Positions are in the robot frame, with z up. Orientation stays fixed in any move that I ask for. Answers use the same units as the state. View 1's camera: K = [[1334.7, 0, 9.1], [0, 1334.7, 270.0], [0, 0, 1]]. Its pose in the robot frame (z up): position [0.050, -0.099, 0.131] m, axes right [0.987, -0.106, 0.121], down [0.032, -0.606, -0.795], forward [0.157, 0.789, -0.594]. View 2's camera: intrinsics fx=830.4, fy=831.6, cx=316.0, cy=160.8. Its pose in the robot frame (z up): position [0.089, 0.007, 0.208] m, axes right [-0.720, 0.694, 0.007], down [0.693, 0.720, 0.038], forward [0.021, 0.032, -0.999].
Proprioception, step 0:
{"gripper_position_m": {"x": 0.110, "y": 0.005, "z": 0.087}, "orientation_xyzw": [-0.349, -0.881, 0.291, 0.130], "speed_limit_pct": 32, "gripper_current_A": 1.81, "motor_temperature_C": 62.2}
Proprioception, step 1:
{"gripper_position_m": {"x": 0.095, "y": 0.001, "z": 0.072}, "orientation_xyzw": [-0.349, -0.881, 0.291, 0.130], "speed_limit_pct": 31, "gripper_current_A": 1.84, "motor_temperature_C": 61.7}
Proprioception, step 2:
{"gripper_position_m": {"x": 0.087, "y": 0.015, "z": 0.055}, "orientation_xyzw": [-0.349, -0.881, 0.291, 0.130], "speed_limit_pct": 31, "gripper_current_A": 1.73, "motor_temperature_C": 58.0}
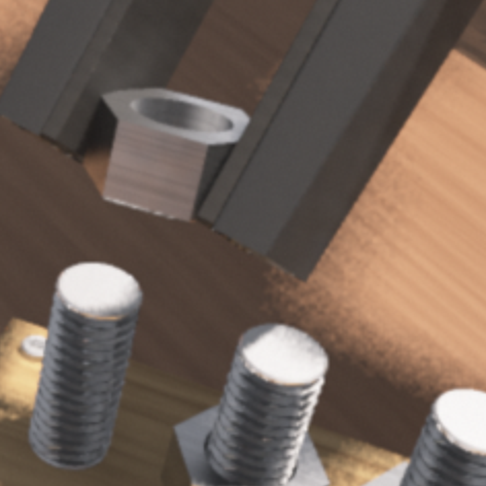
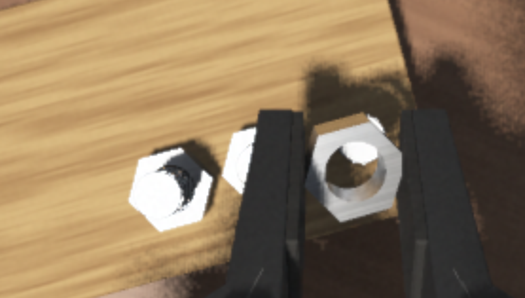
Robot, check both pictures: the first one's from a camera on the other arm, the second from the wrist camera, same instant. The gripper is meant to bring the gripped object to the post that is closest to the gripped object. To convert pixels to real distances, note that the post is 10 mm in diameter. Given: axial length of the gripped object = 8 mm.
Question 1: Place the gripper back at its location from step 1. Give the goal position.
{"x": 0.095, "y": 0.001, "z": 0.072}

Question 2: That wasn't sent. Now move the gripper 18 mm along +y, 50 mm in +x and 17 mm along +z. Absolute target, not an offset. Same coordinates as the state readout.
{"x": 0.137, "y": 0.033, "z": 0.072}
